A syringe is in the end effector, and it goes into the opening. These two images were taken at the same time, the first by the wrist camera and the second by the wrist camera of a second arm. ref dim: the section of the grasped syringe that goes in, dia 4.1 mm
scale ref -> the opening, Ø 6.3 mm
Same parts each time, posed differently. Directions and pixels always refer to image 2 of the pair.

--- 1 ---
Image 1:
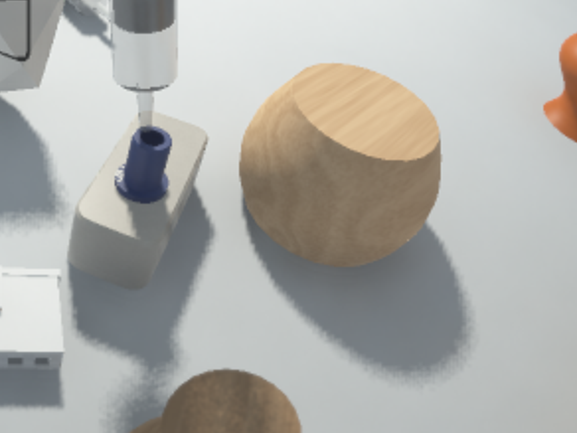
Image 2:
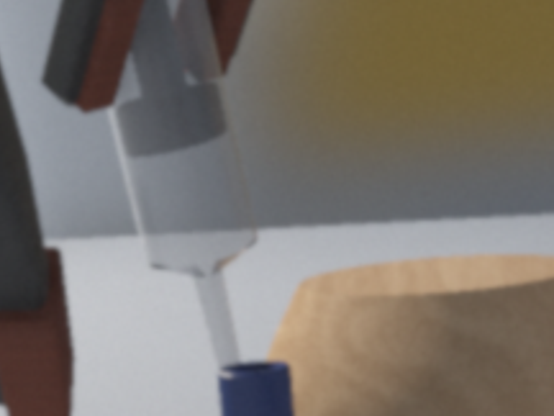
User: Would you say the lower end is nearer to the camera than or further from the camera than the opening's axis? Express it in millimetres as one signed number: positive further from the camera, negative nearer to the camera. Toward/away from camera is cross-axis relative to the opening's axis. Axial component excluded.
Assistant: 1
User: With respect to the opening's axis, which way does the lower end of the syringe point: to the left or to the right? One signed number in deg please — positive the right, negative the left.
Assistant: 8

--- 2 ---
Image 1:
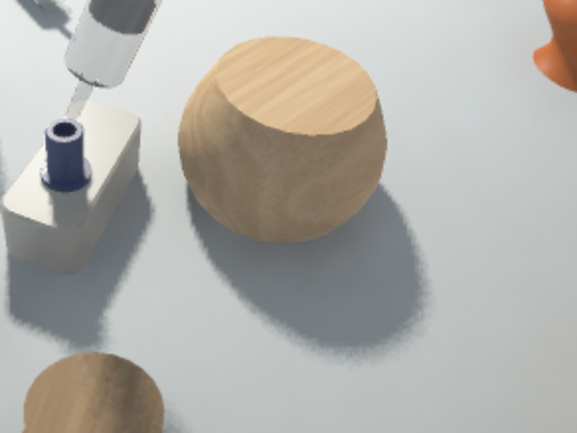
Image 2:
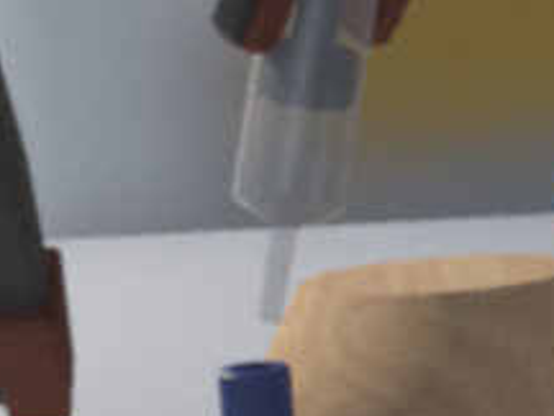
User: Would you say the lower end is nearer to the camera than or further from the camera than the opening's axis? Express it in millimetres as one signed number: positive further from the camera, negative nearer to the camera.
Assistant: 0
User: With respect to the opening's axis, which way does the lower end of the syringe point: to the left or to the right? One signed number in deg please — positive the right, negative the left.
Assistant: -14

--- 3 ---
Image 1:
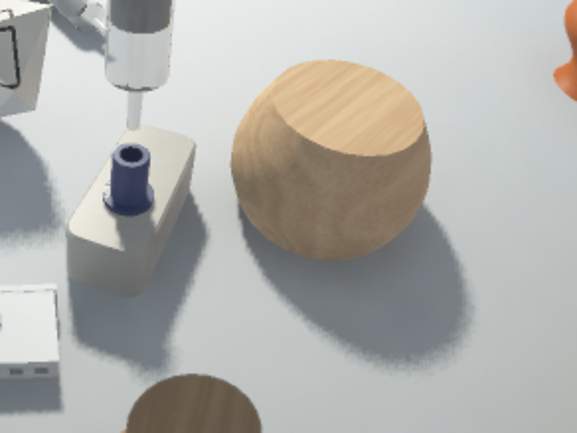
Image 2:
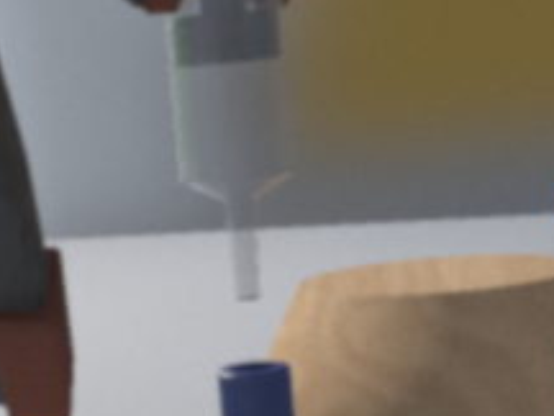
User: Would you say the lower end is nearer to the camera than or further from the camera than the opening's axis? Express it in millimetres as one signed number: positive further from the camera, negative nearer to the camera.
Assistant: 0
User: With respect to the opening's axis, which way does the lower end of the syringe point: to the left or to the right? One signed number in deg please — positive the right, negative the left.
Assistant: 0

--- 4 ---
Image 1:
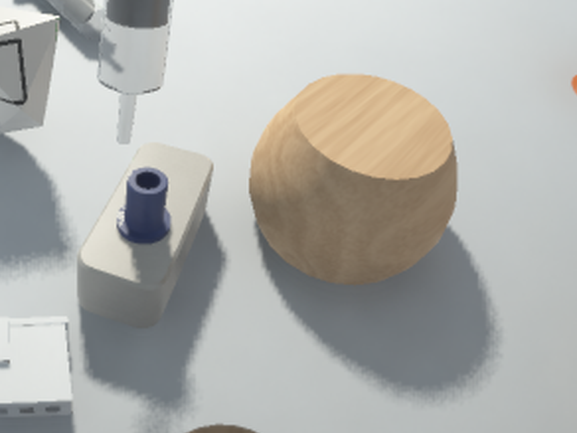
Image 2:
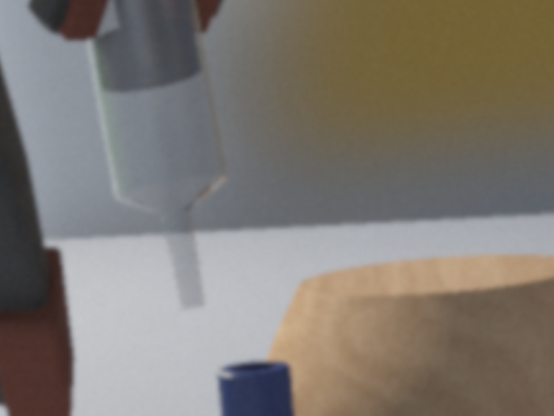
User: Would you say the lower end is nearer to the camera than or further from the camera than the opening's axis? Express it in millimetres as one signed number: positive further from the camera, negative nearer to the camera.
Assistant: -1
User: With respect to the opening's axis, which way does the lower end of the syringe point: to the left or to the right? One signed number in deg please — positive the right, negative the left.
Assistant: 5

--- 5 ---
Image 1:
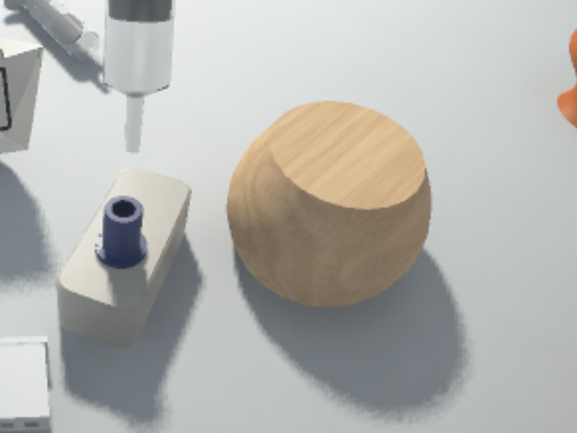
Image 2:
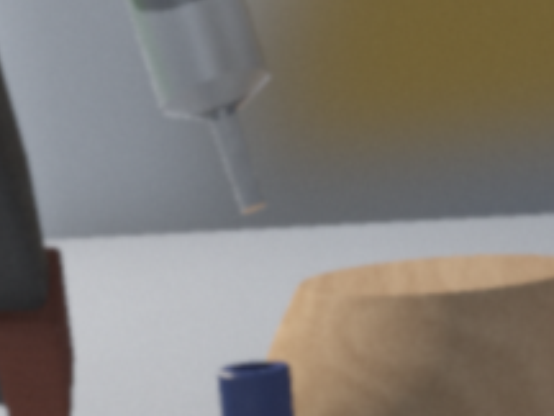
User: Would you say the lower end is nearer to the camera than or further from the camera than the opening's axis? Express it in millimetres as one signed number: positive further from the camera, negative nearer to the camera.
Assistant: 0
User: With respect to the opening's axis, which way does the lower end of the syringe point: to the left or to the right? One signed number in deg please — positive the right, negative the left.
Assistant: 13
